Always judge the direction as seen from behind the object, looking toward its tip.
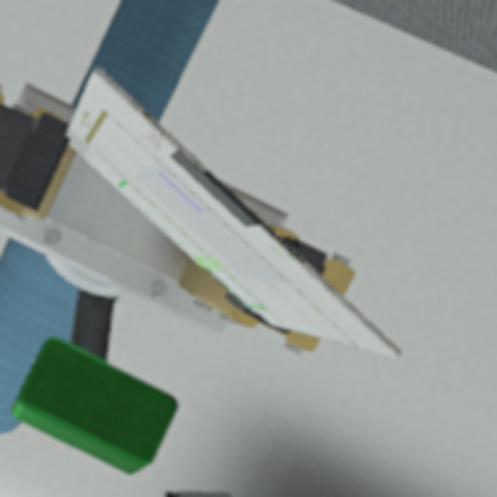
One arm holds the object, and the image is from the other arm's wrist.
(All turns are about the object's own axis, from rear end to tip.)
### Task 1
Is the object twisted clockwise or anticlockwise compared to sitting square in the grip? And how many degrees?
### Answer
16° anticlockwise
